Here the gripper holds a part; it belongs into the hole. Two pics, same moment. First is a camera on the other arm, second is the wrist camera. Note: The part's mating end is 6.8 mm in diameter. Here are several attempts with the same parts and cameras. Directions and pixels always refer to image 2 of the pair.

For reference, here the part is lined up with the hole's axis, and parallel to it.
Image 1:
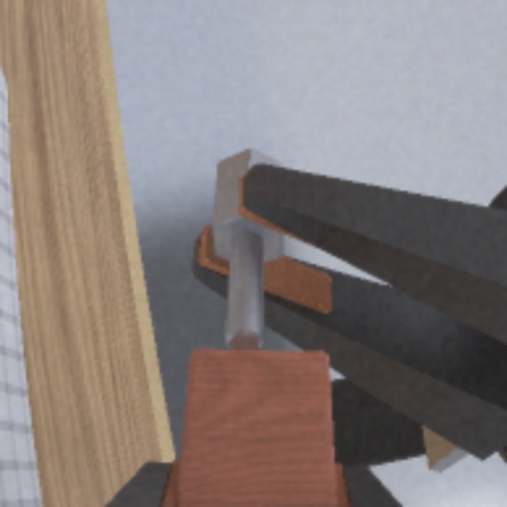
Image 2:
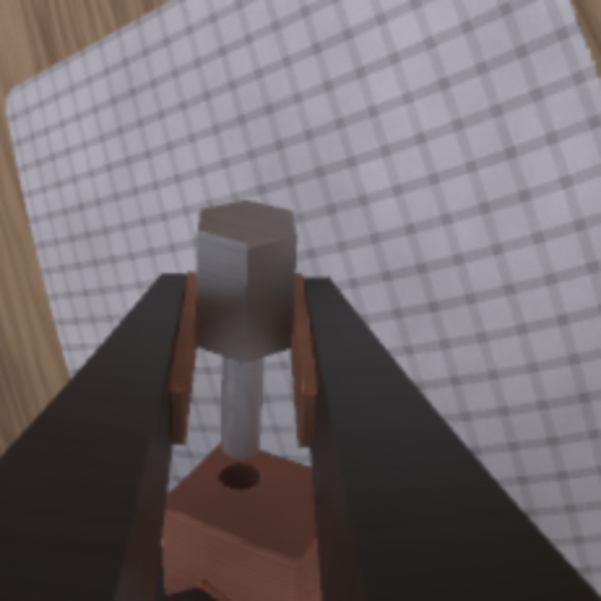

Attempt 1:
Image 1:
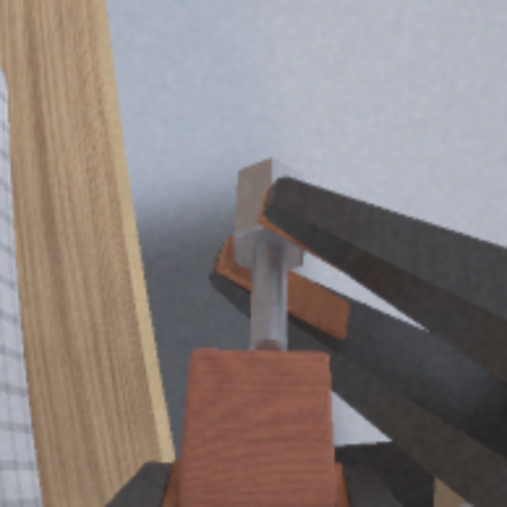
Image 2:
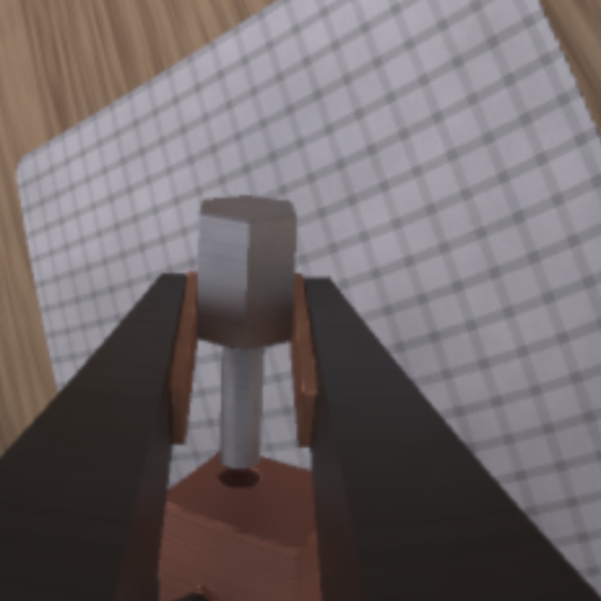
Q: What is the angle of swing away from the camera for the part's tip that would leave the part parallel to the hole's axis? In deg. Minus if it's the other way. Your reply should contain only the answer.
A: 0
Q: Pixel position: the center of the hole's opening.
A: (239, 476)
